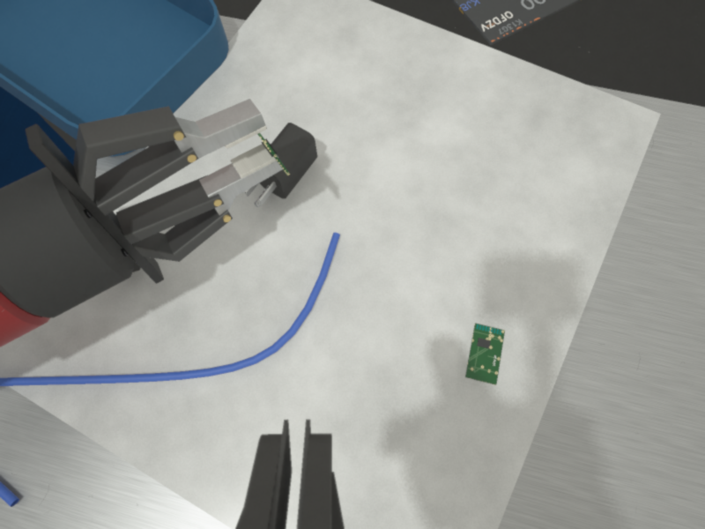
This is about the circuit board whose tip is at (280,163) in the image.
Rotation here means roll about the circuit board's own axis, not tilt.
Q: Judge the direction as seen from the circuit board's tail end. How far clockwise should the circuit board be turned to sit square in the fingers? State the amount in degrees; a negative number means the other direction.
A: -12

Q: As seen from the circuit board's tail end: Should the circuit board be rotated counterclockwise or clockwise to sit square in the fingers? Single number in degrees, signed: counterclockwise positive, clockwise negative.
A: +12

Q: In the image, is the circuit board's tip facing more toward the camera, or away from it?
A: Toward
